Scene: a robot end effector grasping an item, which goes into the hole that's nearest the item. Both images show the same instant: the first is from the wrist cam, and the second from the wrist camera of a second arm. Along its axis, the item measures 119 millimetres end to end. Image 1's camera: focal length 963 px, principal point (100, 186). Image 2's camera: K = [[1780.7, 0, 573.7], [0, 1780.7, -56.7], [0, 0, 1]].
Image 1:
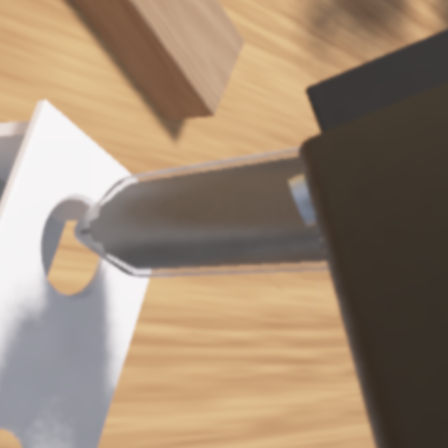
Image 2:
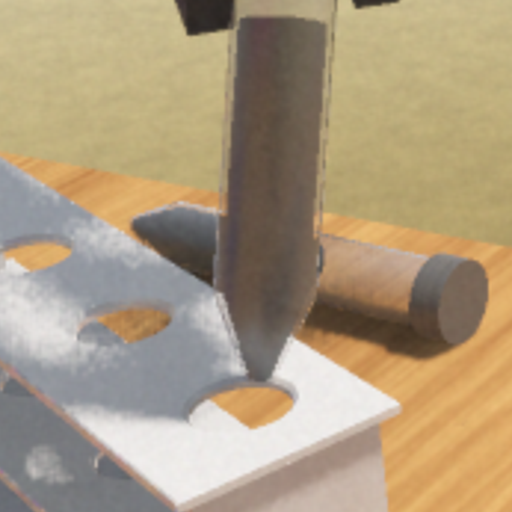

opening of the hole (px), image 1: (77, 246)
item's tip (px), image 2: (259, 382)
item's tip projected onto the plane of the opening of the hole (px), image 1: (69, 231)
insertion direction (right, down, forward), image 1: [-0.76, 0.02, 0.65]
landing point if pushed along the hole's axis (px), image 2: (261, 399)
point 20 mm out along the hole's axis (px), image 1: (158, 248)
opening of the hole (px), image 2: (240, 403)
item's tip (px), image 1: (83, 231)
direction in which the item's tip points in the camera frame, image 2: [-0.08, 0.99, 0.11]
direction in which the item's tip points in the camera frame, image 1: [-0.62, 0.10, 0.78]
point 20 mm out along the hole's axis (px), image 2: (228, 302)

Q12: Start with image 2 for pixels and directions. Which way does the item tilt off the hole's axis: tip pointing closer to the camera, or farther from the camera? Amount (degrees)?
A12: closer, 7 degrees

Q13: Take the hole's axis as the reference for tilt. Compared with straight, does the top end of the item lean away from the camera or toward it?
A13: away

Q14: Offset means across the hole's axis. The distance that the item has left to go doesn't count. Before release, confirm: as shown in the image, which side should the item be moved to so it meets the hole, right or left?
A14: Left

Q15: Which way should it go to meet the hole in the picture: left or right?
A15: Left
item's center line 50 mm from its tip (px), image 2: (277, 111)

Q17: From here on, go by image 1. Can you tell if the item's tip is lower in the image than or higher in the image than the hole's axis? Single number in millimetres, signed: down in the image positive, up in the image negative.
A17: -3

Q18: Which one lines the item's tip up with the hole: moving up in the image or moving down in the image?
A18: down
